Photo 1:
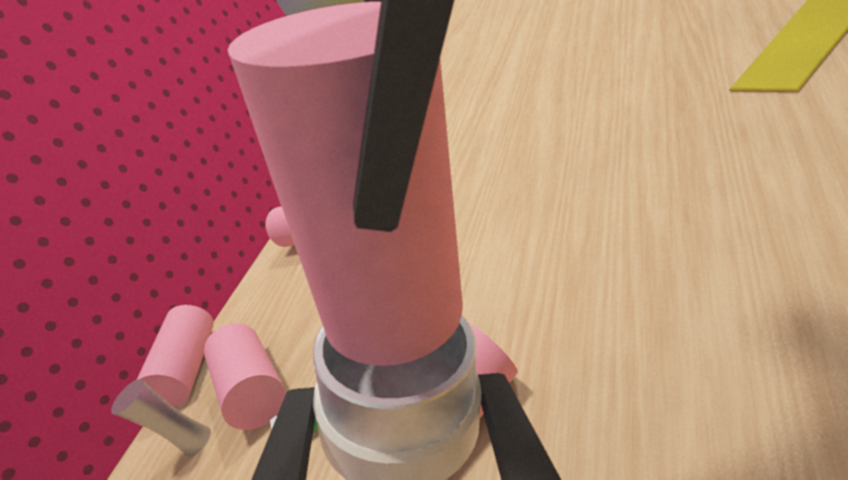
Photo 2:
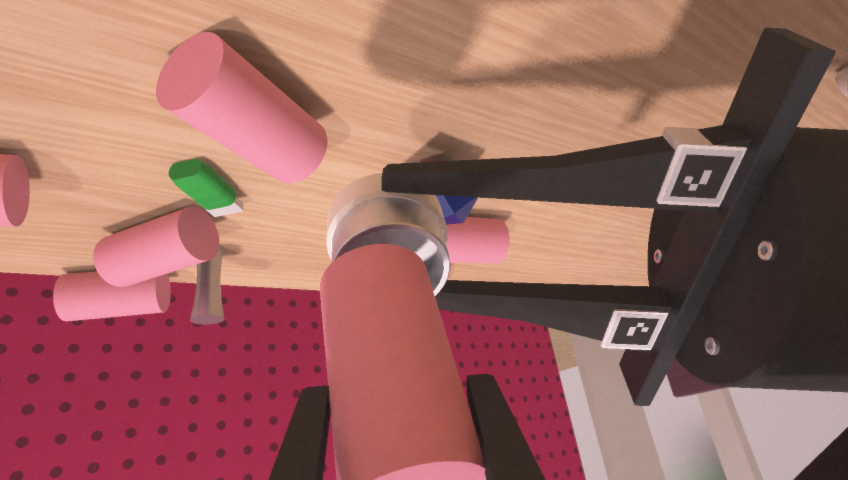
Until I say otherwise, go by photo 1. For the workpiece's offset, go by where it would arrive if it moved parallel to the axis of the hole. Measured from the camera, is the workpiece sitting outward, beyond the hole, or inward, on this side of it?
Outward
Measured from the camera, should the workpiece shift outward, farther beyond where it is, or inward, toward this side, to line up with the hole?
Inward
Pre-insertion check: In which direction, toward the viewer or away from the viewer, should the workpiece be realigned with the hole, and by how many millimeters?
Toward the viewer, 5 mm
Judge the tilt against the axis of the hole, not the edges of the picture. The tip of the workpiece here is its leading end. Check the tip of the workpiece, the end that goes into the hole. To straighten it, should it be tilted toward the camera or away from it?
Toward the camera
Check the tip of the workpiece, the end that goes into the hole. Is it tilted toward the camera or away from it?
Away from it
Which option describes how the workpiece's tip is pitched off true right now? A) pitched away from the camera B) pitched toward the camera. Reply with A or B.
A
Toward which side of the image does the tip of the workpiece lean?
Right
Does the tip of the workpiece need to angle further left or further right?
Further left
